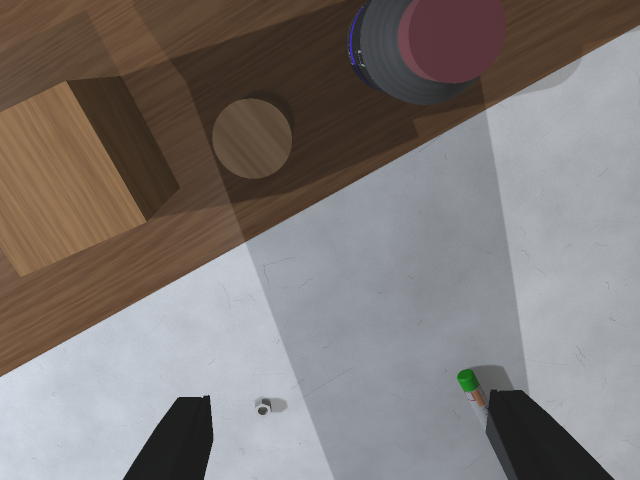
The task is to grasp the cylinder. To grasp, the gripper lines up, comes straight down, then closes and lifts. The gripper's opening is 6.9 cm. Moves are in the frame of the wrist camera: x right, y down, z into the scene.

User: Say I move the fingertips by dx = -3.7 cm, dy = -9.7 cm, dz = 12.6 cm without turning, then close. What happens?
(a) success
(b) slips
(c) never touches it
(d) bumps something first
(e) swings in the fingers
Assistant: a
